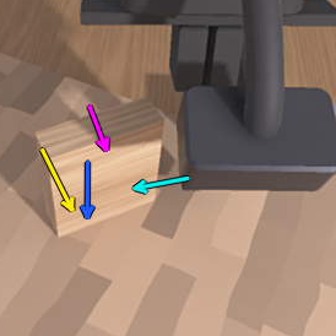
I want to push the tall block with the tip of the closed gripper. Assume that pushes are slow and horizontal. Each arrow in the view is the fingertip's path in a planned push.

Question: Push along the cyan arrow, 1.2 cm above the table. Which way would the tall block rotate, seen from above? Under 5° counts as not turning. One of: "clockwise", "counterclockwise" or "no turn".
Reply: no turn
